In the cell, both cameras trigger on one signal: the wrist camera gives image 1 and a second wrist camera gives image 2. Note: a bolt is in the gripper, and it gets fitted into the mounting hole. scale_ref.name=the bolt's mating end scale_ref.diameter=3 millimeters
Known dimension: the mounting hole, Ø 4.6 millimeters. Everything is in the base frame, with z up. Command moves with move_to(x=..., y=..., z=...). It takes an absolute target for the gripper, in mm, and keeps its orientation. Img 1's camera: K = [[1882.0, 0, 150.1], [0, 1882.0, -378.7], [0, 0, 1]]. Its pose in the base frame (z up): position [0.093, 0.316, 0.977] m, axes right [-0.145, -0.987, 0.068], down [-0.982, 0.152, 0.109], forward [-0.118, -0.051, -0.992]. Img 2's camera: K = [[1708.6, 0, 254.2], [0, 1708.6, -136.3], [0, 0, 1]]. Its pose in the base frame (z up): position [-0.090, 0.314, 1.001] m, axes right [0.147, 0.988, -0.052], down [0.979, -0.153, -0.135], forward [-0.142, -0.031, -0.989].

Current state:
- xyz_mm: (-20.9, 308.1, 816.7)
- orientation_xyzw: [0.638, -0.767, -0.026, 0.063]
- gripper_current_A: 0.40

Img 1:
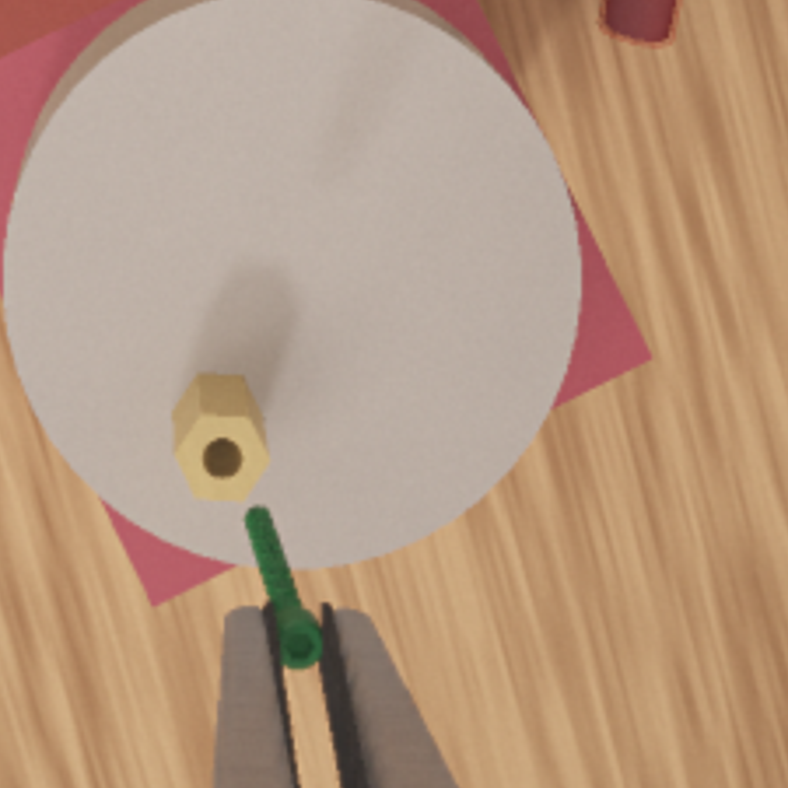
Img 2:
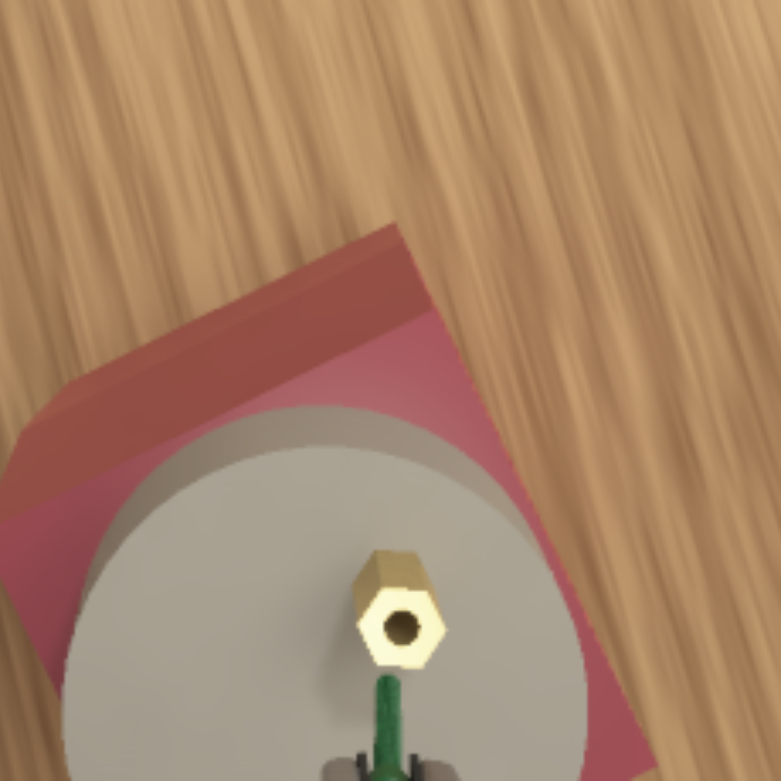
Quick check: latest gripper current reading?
0.40 A

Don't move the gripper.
move_to(x=-20.9, y=308.1, z=816.7)

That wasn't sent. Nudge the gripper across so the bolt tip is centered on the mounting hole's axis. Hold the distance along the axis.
move_to(x=-20.6, y=311.0, z=816.5)
